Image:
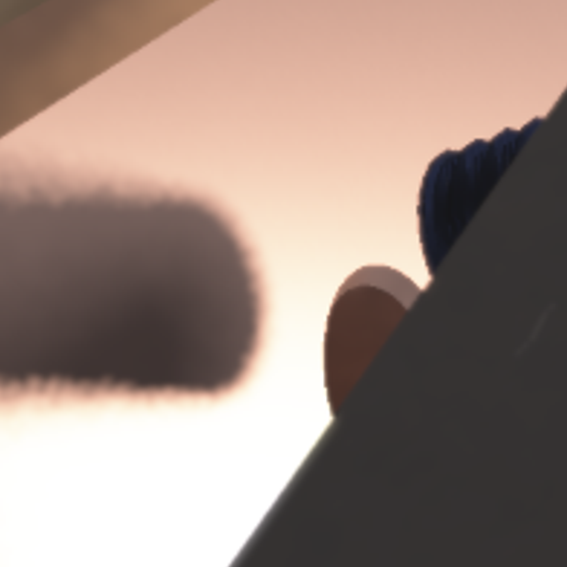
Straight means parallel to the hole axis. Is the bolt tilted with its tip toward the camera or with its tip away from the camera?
It's tilted 2° with its tip toward the camera.

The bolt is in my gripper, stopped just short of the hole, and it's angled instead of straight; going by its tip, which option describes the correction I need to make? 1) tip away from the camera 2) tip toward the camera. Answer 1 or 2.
1

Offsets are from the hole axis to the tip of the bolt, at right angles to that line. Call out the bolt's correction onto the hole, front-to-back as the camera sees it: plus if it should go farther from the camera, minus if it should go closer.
+5.1 mm

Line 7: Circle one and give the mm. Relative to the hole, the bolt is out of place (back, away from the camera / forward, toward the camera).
Forward, toward the camera, 5.1 mm

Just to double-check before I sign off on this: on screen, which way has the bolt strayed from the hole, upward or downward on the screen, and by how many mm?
Upward, 6.5 mm
